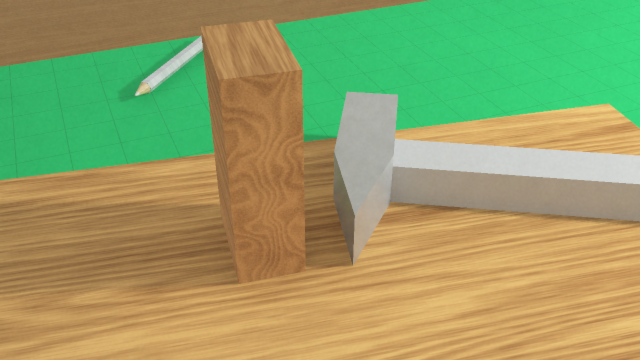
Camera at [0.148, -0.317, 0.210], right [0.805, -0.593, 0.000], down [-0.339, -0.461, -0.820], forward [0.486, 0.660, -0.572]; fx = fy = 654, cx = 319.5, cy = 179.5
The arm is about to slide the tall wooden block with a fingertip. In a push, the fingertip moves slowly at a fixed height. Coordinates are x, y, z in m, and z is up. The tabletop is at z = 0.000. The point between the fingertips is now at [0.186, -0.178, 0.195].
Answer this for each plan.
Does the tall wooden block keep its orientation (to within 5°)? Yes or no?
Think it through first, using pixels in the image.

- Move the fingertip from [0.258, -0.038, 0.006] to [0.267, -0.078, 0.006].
Center of mass: [255, 153]
Path: [177, 182] to [228, 213]
The line of the push goes through the center of mass.
That leaves almost no lever to turn it.
Answer: Yes
